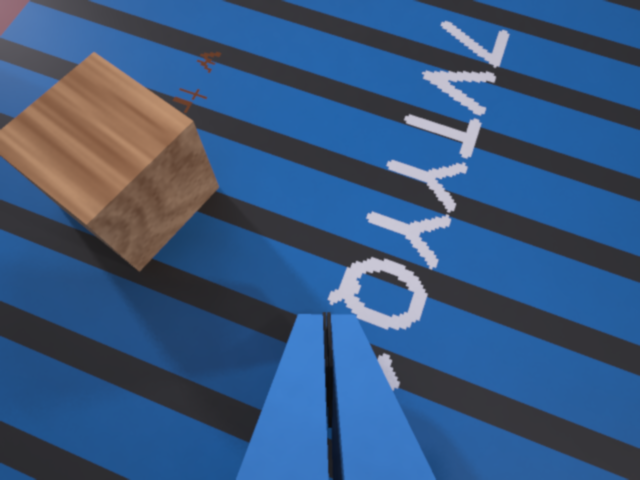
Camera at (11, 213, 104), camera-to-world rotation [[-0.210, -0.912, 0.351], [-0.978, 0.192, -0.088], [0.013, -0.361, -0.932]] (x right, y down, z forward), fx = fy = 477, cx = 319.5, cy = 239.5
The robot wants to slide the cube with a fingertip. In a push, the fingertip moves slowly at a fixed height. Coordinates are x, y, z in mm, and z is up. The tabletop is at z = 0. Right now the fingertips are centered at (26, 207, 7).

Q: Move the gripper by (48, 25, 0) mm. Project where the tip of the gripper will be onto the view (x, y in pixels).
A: (176, 156)

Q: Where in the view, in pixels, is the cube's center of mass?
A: (118, 167)

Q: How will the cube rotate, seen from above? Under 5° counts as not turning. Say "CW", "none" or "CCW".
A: CCW
